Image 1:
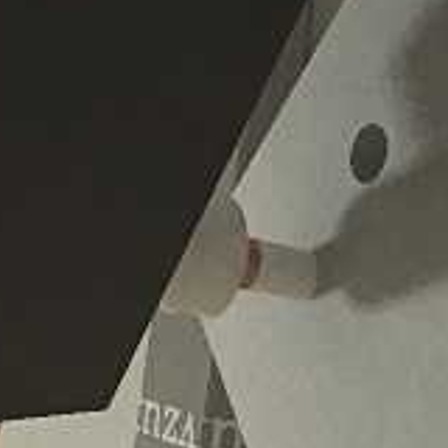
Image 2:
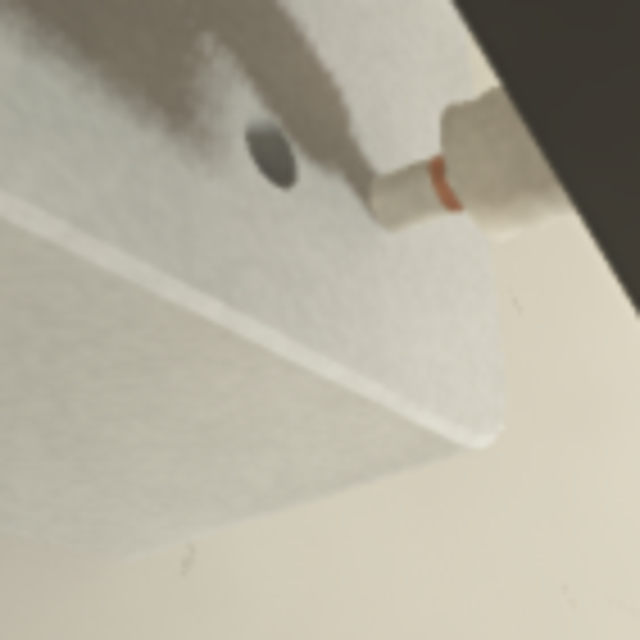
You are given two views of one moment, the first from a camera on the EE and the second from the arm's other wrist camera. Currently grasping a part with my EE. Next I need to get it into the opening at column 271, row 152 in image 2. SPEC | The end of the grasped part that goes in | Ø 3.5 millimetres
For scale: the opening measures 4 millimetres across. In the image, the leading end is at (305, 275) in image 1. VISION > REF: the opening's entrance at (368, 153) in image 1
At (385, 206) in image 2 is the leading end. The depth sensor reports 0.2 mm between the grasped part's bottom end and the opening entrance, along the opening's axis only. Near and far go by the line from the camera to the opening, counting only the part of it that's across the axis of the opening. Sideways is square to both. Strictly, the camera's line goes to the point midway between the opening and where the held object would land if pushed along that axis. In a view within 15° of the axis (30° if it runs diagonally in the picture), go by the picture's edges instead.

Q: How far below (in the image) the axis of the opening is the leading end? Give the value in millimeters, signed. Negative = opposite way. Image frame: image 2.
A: 5.0
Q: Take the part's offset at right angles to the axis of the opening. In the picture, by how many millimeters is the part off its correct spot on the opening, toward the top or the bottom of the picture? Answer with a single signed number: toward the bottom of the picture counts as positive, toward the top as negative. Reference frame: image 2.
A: +5.0 mm
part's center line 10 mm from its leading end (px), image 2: (525, 156)
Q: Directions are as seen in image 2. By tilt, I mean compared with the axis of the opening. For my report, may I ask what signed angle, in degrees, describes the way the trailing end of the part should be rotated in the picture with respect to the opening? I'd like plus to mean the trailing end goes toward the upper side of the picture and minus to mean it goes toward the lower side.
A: +2°
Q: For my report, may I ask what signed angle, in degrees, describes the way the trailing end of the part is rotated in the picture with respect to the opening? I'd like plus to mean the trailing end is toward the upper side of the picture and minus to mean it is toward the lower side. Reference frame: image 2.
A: -2°
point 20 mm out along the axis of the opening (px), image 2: (591, 11)
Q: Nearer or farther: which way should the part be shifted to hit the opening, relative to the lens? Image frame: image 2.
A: Nearer
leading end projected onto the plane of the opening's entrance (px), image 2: (383, 207)
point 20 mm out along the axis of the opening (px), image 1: (81, 85)
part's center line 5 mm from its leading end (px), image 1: (241, 262)
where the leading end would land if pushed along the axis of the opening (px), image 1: (307, 276)
